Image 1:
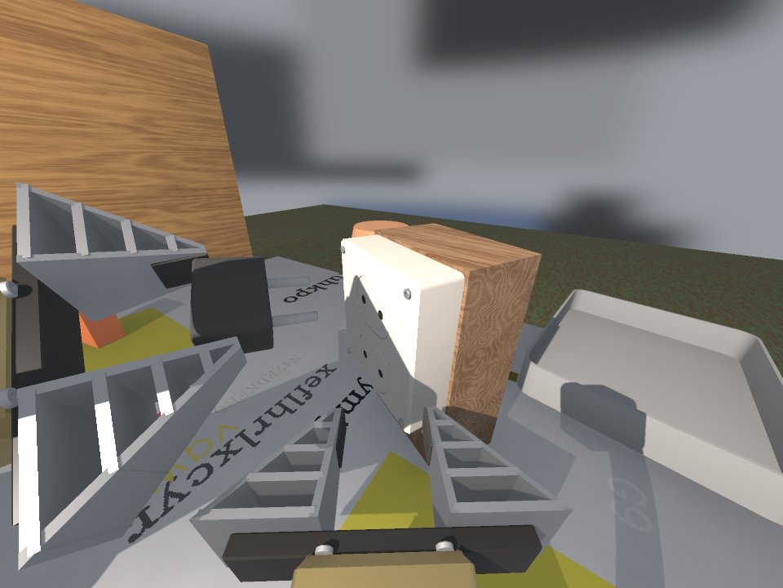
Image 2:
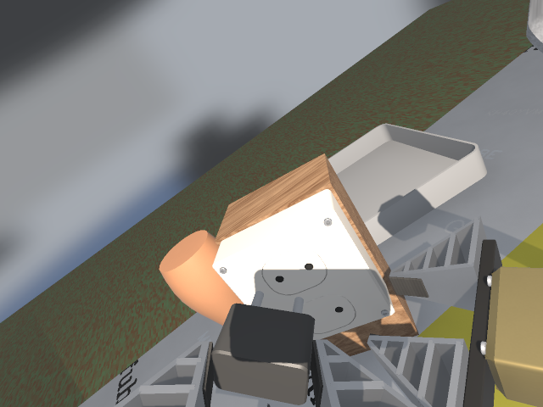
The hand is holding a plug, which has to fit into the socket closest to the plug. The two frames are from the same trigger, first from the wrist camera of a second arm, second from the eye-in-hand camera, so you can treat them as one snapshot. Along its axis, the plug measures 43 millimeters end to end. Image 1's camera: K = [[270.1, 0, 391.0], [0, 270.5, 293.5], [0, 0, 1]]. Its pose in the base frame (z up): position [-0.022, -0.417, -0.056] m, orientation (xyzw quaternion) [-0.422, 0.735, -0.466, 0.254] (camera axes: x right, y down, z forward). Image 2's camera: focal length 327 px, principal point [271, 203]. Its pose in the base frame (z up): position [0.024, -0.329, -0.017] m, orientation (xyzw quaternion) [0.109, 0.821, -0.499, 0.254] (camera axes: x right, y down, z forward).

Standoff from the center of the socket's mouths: 29 mm
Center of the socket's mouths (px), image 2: [294, 273]
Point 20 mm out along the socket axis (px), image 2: [293, 299]
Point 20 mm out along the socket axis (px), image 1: [334, 316]
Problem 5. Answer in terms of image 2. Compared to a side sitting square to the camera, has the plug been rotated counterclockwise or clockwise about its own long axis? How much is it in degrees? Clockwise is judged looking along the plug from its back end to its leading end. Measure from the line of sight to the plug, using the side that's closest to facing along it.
Counterclockwise, 9°
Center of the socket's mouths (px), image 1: [371, 306]
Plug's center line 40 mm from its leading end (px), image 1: [206, 308]
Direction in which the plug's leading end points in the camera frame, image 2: [0.19, -0.45, 0.87]
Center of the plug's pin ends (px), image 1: [313, 297]
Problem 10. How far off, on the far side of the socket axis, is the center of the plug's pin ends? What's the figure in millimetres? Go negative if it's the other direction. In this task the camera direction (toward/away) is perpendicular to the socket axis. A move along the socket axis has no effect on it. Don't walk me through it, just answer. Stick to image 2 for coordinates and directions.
-10
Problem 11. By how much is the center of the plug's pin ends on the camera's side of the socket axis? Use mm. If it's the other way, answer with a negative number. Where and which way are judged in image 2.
10
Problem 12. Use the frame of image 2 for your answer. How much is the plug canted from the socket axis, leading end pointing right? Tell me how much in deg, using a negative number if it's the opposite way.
7
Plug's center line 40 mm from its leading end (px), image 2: [260, 372]
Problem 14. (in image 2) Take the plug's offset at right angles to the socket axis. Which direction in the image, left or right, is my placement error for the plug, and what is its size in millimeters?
Left, 7 mm
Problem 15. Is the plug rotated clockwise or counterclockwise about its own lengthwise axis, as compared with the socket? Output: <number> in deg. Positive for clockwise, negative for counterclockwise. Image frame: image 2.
33
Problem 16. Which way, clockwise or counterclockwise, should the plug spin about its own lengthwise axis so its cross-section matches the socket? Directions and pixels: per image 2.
Counterclockwise
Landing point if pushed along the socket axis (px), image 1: [370, 284]
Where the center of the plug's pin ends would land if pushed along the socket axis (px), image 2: [282, 258]
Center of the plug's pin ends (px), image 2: [279, 296]
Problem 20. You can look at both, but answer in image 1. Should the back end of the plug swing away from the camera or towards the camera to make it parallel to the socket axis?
Towards
